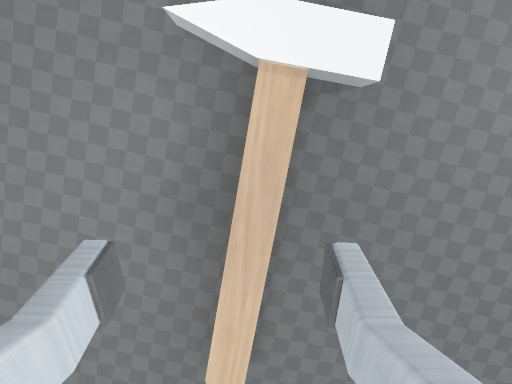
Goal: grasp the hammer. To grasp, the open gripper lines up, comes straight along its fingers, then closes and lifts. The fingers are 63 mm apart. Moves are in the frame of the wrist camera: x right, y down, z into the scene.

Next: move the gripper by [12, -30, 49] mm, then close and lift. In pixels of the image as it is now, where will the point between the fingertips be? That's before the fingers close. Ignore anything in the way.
[259, 178]

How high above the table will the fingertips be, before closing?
11 mm

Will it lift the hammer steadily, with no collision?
Yes.
